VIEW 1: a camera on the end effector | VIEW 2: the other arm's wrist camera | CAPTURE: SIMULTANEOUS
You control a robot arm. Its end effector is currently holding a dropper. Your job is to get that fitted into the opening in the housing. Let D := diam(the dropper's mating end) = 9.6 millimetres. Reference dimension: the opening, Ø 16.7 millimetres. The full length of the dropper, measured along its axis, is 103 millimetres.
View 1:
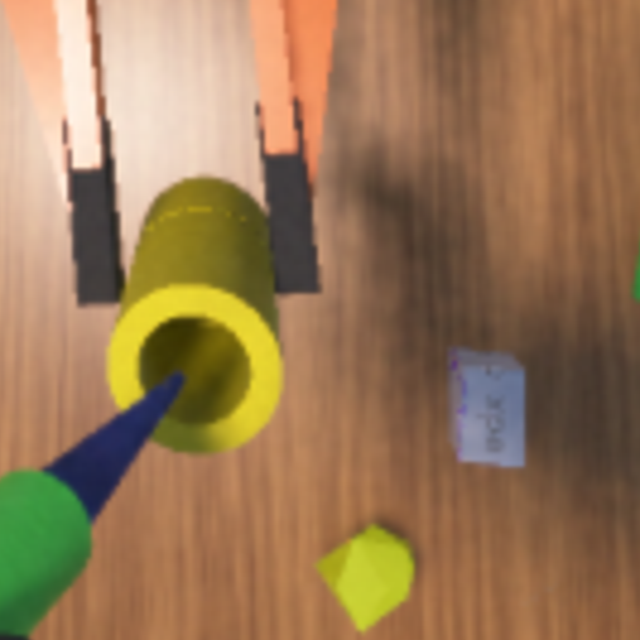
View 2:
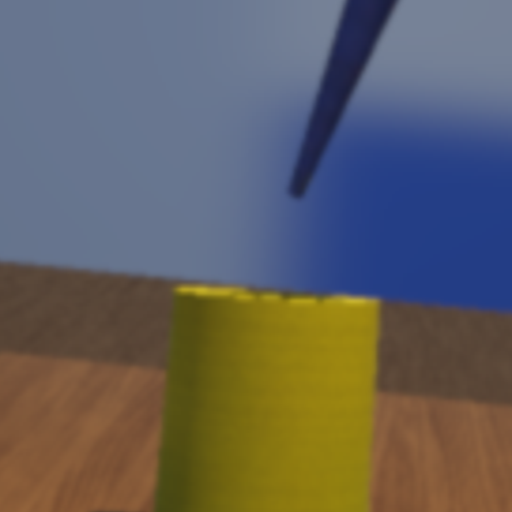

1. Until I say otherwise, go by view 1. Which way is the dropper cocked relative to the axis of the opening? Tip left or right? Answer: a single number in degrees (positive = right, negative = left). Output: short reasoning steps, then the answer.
Tip at (179, 378)
50 mm back along its center line: (24, 541)
If it were straight, that would be at (159, 544)
The difference has a component of 135.9 px left
At about 9.34 px/mm, that's 135.9 / 9.34 = 14.6 mm
Its back end leans asin(14.6 / 50) = 17° that way, so its tip points right
Answer: 17

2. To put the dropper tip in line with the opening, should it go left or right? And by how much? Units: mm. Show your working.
Tip at (179, 378), opening at (193, 370)
Gap along the axis ≈ 12.1 mm
Pushed straight in, it lands at (182, 349)
Its miss has a component of 13.0 px left
Scale that way ≈ 6.93 px/mm
Offset = 13.0 / 6.93 = 1.9 mm
Answer: right, 1.9 mm

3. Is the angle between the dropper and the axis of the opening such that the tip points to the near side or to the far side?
near side

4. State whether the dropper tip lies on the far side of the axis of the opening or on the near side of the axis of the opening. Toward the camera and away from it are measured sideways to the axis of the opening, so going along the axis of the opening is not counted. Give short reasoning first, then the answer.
View 1: tip at (179, 378), opening at (193, 370)
View 2: tip at (294, 196), opening at (276, 295)
Let g be the gap along the axis, d the offset away from view 1's camera, and s the offset to the right in view 1
s ≈ -1.9 mm
In view 1 it looks 1.4 mm out along the axis: 0.34 g + 0.94 d + 0.01 s = 1.4
In view 2 it looks 12.0 mm out along the axis: 1.0 g + 0.03 d + 0.01 s = 12.0
Solving: g = 12.1 mm, d = -2.9 mm
Answer: near side
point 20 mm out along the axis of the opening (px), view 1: (188, 422)
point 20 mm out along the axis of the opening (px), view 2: (288, 134)
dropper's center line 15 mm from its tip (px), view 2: (337, 85)
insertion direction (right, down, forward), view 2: [-0.06, 0.97, -0.24]
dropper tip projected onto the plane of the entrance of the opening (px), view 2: (287, 296)
